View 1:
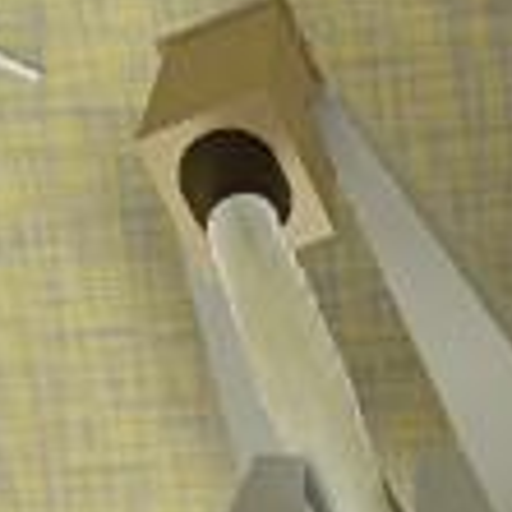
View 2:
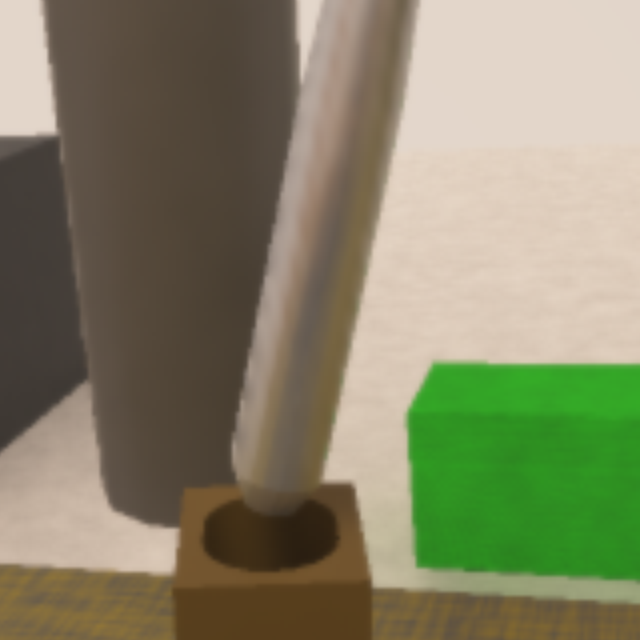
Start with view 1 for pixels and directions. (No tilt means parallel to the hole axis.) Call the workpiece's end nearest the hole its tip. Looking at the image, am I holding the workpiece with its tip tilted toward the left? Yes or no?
Yes
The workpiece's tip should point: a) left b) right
b
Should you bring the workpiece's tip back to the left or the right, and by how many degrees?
The right, 12°
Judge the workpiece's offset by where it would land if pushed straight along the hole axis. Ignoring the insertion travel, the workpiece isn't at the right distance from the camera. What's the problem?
It's too far from the camera.
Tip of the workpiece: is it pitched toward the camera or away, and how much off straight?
Away, 4°
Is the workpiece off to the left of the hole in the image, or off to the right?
It's off to the right.
